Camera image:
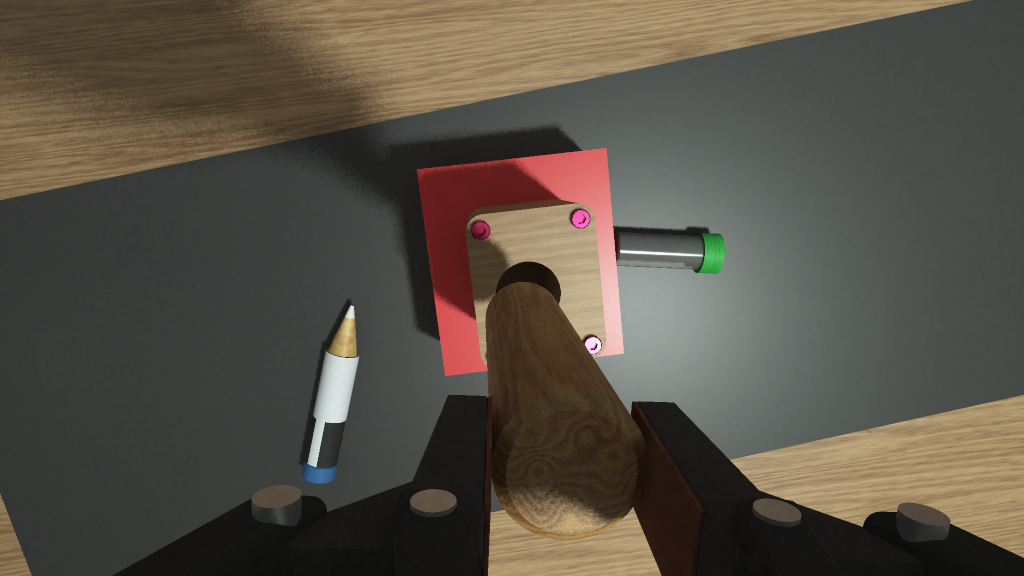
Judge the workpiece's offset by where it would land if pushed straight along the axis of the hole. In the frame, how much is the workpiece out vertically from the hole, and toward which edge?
0.8 mm, toward the bottom edge
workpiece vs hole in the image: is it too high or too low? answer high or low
low
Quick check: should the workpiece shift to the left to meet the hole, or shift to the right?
It should shift to the right.
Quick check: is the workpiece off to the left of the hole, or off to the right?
It's off to the left.
